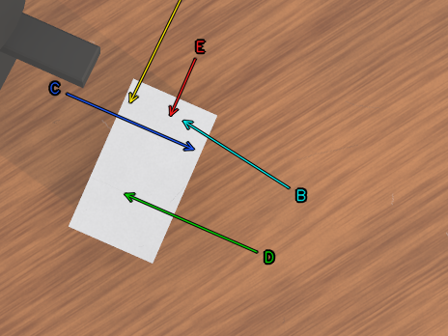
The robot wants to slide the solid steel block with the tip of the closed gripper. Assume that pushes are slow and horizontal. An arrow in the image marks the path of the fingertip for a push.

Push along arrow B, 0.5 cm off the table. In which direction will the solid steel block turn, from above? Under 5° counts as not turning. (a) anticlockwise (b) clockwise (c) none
a

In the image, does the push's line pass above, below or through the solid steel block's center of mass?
Above it

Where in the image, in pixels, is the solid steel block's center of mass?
(146, 168)

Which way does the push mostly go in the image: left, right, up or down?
left

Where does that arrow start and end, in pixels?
From (288, 187) to (183, 121)
